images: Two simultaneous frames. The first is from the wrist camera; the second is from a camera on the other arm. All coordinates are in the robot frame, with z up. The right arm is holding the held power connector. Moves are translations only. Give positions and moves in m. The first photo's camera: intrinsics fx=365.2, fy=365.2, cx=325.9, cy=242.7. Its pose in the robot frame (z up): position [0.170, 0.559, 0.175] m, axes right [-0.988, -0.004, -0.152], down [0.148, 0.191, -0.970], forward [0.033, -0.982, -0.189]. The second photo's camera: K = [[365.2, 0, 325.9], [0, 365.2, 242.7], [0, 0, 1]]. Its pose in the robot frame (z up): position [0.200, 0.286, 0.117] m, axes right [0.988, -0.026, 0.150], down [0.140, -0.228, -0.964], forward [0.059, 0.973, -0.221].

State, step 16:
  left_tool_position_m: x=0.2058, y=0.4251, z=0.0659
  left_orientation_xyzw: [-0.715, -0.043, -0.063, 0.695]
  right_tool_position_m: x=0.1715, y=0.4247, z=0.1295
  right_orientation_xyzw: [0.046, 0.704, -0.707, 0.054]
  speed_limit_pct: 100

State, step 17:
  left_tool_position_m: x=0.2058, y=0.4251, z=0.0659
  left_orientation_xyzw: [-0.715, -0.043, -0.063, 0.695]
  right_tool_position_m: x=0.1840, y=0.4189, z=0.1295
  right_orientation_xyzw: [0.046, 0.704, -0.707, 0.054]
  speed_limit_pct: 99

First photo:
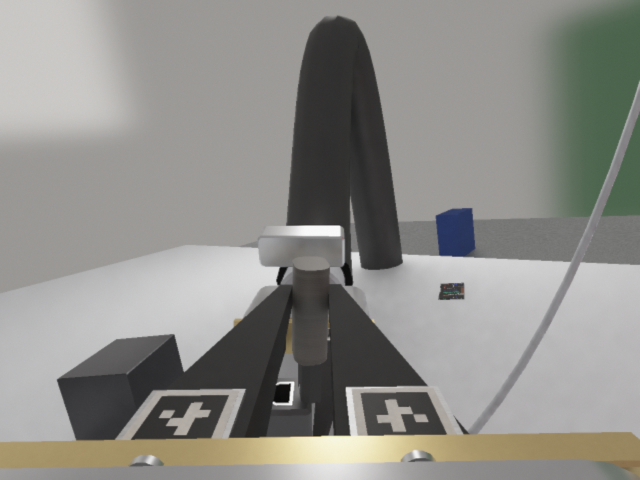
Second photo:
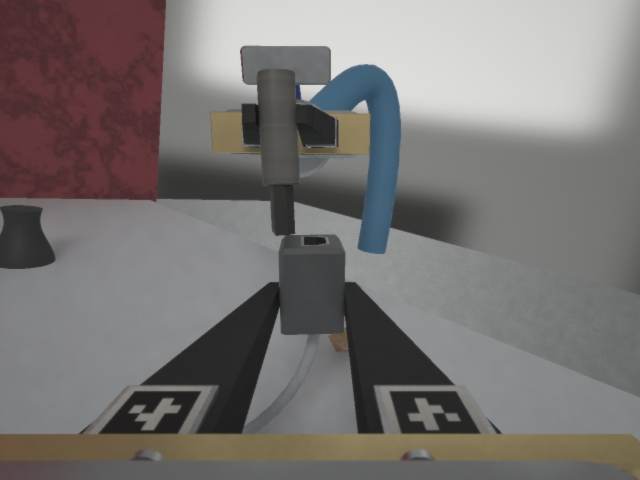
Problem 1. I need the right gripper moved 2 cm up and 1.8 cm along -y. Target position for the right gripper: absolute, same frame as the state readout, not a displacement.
x=0.1840, y=0.4009, z=0.1495
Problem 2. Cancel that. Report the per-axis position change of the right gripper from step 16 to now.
x=0.0125, y=-0.0058, z=0.0000
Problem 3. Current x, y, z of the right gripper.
x=0.1840, y=0.4189, z=0.1295
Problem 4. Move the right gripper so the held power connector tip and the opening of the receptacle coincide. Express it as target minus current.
x=0.0121, y=-0.0033, z=-0.0005
